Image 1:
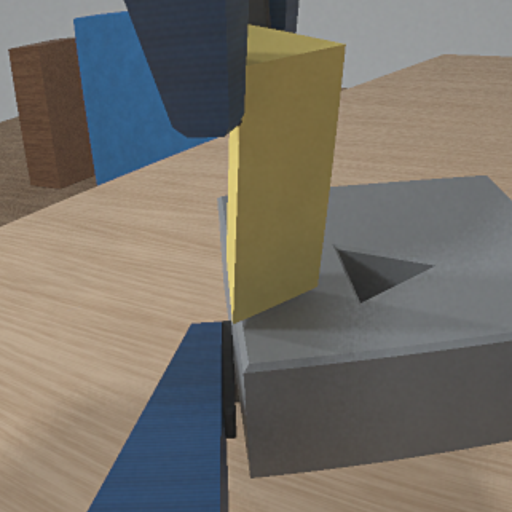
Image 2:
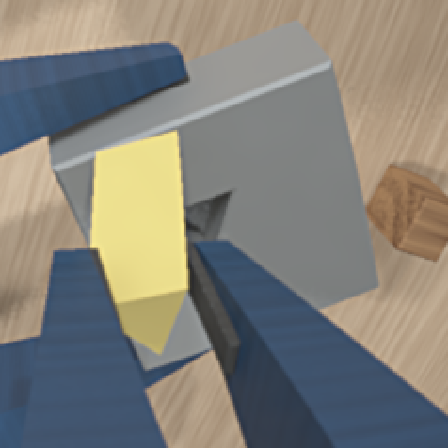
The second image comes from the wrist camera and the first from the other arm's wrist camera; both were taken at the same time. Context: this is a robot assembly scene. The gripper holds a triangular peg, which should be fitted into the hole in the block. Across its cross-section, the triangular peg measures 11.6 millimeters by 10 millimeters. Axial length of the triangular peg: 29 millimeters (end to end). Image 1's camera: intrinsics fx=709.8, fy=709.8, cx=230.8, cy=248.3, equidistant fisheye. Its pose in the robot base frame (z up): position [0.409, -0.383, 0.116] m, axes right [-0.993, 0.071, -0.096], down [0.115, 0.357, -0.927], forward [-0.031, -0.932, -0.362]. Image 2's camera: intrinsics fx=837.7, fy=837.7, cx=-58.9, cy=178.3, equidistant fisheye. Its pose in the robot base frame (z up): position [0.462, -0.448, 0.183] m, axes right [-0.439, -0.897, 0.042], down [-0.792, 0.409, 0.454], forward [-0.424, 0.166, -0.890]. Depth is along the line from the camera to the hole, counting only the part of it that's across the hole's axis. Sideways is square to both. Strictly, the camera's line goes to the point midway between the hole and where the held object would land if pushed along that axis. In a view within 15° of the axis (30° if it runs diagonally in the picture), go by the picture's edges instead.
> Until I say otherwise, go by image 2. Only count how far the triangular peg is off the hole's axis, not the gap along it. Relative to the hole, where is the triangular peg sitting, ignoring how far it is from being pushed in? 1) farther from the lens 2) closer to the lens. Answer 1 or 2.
2
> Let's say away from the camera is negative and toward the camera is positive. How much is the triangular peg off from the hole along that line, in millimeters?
+14.7 mm
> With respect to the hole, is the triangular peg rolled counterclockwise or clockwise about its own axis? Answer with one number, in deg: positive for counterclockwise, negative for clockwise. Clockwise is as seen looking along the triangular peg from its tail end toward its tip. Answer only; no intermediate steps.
-1.0
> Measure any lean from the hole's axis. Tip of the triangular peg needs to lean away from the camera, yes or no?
Yes
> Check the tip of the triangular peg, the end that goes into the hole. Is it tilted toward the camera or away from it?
Toward the camera
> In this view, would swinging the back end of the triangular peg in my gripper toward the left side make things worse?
Yes
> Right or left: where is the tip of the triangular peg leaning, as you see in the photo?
right
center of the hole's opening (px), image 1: [378, 268]
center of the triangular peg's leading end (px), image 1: [259, 288]
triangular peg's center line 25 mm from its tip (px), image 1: [271, 82]
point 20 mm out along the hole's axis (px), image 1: [383, 109]
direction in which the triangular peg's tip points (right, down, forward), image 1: [-0.02, 0.79, 0.61]
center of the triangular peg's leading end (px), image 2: [143, 160]
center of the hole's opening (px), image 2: [198, 226]
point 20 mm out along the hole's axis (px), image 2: [226, 315]
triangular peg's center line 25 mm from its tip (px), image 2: [145, 293]
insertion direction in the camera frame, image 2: [0.06, -0.52, 0.85]
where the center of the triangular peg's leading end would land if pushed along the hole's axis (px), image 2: [142, 155]
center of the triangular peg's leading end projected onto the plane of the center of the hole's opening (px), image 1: [259, 298]
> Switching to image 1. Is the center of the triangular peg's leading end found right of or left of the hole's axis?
left
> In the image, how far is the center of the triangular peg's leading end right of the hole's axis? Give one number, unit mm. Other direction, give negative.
-13.9
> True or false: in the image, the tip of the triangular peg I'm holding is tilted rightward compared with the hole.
False
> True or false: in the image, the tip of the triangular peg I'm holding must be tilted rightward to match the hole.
True
